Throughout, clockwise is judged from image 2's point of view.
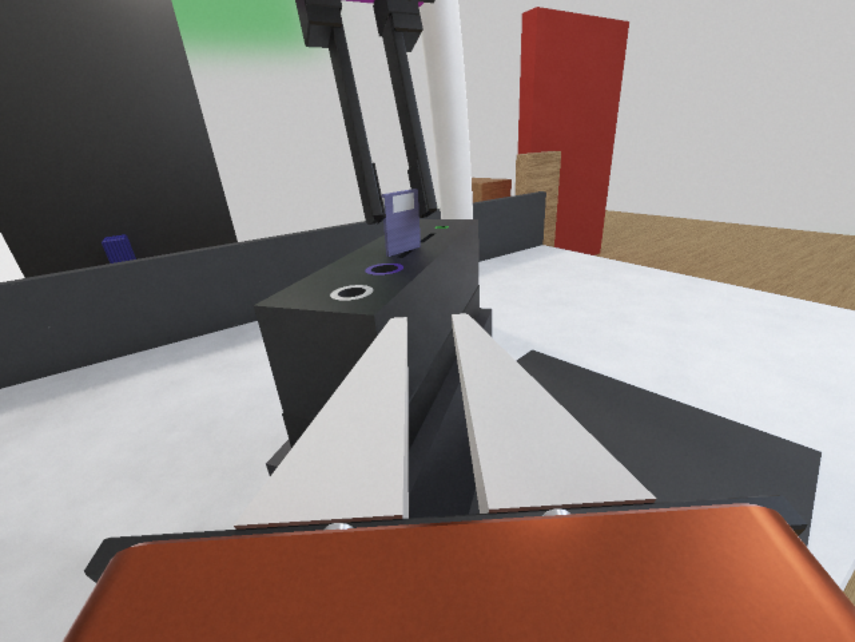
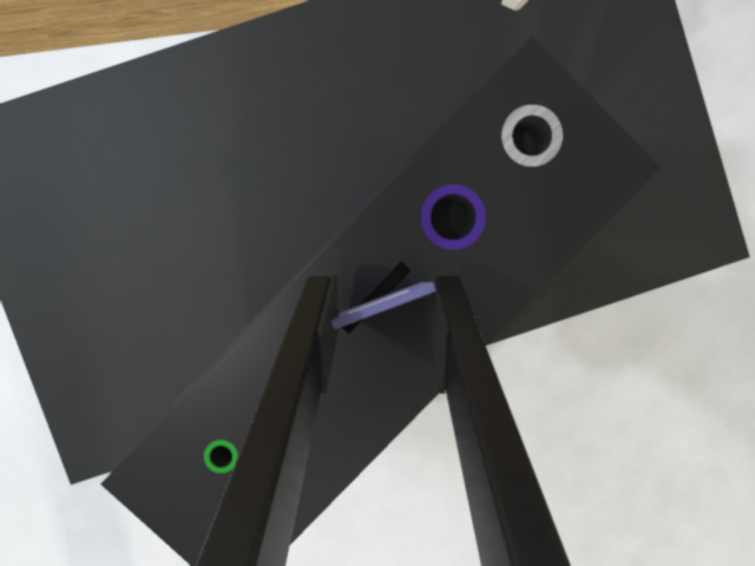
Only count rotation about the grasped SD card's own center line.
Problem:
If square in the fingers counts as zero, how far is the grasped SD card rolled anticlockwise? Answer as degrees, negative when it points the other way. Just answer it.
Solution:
21
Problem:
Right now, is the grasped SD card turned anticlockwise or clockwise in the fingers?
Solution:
Anticlockwise
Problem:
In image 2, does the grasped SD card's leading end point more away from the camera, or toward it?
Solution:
Away
